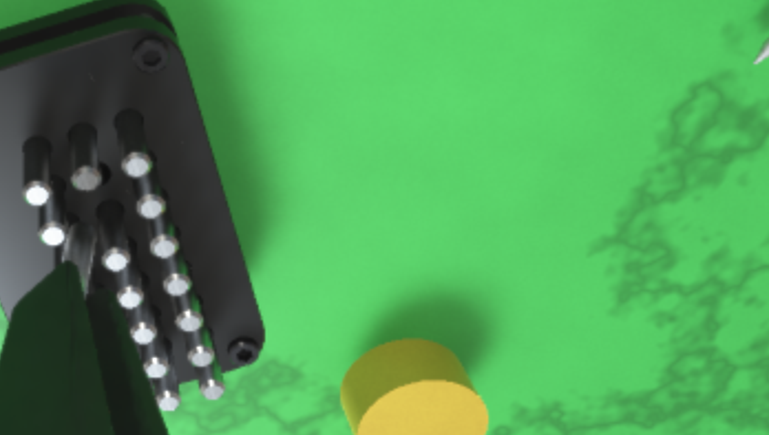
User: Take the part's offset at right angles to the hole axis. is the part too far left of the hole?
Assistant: yes

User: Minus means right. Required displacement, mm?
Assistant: -3.5 mm

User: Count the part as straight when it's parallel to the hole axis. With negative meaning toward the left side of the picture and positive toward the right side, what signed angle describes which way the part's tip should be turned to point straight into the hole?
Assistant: -7°

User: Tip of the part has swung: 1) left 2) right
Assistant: 2

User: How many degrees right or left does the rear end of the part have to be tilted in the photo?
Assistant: 7° right.

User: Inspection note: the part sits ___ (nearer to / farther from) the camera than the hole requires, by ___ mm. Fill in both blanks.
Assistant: Farther from, 2.8 mm

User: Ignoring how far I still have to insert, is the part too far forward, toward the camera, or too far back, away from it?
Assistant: It's too far back.

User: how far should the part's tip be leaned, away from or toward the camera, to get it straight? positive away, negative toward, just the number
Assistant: -11°

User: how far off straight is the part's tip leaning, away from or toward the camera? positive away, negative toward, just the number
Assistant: +11°
